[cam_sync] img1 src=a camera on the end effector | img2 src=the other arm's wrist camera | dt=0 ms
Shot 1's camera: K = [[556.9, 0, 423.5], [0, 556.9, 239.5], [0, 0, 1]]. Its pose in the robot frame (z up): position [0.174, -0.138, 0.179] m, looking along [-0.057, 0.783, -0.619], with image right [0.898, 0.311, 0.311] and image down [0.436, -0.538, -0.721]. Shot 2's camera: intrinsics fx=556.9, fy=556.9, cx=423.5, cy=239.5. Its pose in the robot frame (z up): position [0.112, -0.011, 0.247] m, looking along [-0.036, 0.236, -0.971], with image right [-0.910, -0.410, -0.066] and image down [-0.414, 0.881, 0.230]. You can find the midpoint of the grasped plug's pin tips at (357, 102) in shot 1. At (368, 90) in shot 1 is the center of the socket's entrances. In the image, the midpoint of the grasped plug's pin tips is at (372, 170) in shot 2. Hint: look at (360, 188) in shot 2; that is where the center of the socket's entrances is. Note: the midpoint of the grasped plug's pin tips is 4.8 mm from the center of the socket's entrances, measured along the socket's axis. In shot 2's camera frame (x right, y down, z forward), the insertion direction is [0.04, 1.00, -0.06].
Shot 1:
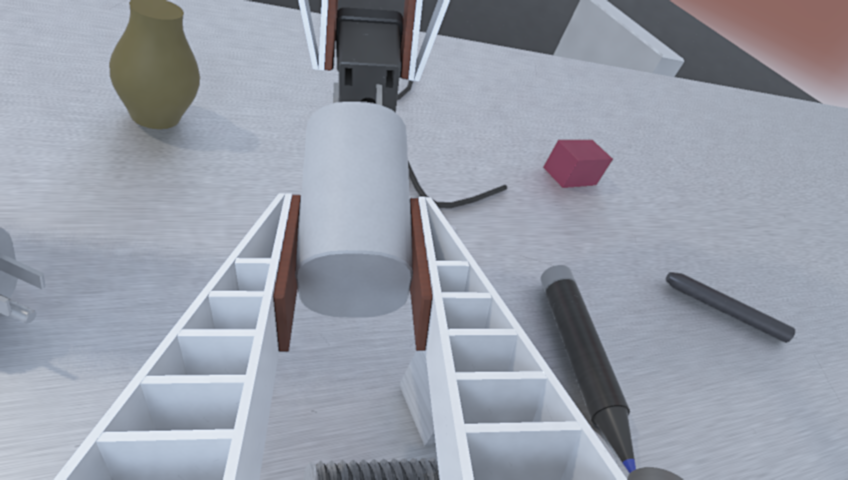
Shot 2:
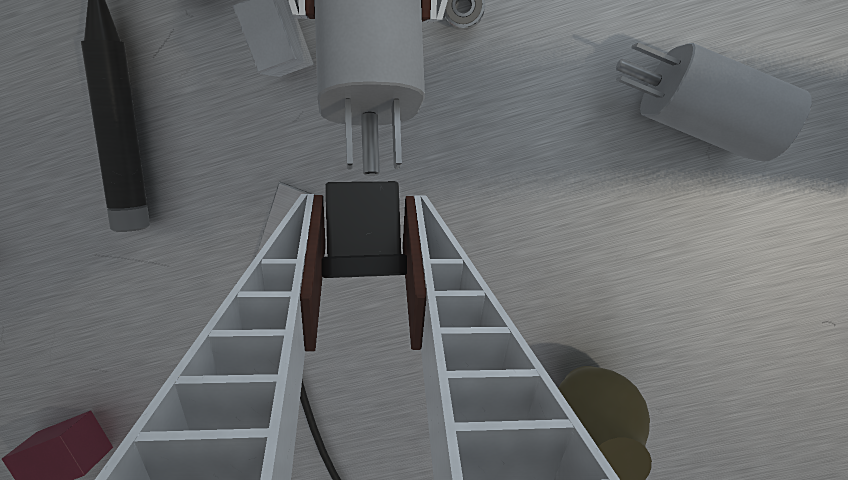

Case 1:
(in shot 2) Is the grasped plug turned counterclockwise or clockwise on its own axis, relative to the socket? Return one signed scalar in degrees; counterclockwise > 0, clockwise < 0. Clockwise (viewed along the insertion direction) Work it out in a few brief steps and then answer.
Across its tip, its midline runs from (346, 171) to (398, 170)
Matched to the socket, that would run from (346, 171) to (398, 170)
So it's rolled about 0°
Answer: 0

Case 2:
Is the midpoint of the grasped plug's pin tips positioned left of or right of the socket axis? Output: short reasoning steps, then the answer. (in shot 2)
Tip at (372, 170), socket at (360, 188)
Gap along the axis ≈ 4.8 mm
Pushed straight in, it lands at (373, 188)
Its miss has a component of 12.5 px right
Scale that way ≈ 3.69 px/mm
Offset = 12.5 / 3.69 = 3.4 mm
Answer: Right

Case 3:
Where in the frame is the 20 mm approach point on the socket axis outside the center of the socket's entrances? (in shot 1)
(368, 139)

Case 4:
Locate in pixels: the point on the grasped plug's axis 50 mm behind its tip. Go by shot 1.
(355, 241)

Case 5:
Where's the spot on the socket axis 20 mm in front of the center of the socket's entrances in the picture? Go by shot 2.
(358, 115)

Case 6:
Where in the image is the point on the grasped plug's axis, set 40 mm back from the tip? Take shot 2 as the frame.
(367, 28)

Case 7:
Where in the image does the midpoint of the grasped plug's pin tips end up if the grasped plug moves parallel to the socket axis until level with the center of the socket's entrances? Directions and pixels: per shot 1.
(357, 91)
